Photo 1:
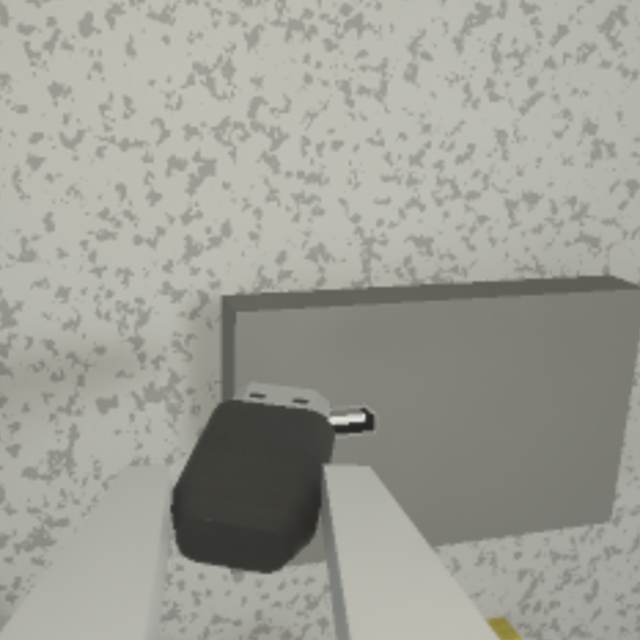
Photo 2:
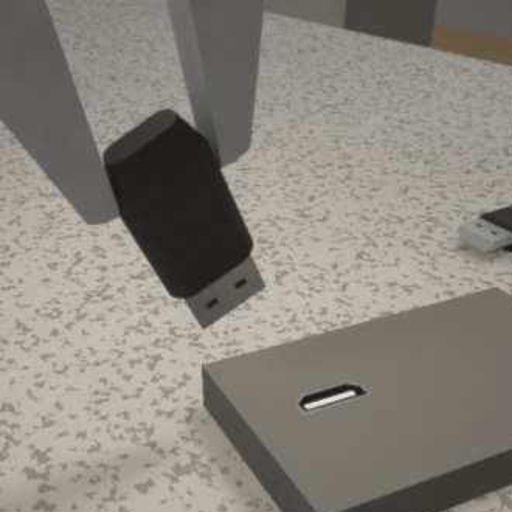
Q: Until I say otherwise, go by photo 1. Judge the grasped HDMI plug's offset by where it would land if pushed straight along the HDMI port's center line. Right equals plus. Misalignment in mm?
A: -15.5 mm
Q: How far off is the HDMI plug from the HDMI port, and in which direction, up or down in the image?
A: 13.4 mm up
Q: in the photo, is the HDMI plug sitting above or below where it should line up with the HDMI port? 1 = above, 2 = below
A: 1
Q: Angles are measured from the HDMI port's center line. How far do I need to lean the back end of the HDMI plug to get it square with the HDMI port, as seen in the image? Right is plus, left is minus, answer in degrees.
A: 26°
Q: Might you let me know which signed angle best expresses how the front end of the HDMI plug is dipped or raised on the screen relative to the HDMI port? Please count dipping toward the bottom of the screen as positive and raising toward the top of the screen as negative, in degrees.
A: -4°
